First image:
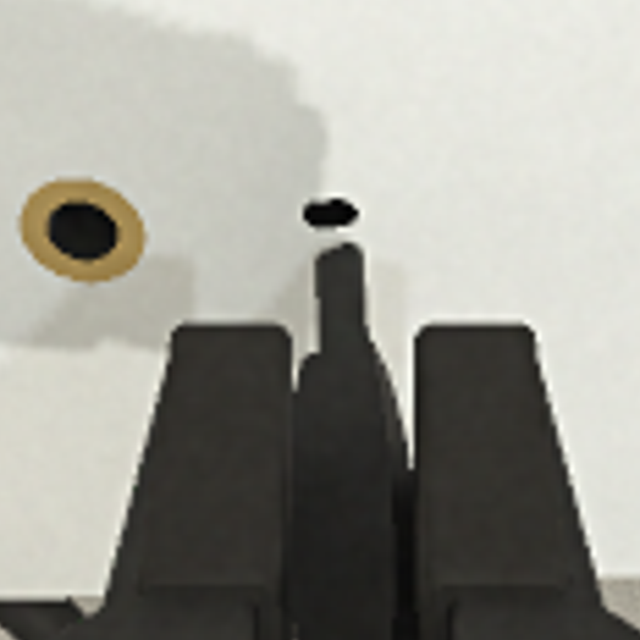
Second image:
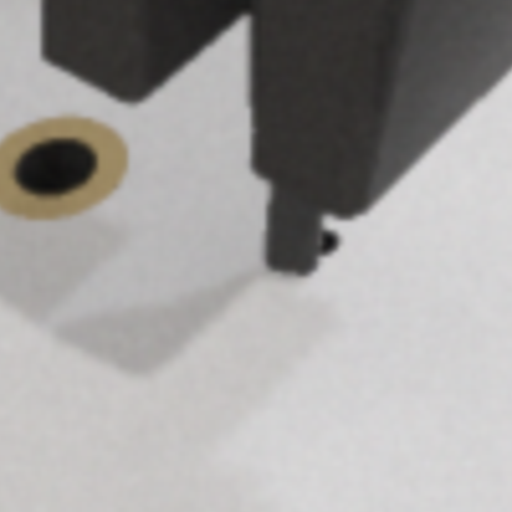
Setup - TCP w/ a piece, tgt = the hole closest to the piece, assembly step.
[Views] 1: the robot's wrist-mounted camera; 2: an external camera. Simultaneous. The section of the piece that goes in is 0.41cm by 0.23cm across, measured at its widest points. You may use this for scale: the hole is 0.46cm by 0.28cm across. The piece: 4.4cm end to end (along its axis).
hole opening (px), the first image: [330, 214]
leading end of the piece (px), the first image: [339, 256]
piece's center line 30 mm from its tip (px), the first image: [352, 532]
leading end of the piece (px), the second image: [290, 262]
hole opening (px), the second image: [309, 239]
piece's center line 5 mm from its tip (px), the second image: [295, 217]
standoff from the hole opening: 1.2 mm
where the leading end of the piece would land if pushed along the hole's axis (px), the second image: [292, 273]
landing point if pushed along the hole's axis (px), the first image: [340, 247]
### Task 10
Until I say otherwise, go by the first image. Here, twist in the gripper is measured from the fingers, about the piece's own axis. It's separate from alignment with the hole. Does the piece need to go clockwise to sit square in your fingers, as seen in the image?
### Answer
Yes
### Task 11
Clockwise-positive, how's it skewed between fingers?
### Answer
-23°
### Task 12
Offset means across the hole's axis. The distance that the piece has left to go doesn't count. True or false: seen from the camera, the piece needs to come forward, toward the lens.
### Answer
True
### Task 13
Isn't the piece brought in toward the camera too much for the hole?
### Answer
No
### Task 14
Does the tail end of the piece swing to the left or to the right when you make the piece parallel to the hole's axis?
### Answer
left
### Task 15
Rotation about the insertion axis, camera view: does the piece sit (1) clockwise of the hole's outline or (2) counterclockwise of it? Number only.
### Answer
2
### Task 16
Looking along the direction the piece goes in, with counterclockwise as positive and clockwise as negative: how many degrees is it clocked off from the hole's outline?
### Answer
14°
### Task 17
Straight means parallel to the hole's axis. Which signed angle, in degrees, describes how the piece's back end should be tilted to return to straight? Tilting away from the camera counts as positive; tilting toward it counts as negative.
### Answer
+3°
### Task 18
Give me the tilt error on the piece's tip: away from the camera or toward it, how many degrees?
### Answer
Away from the camera, 3°
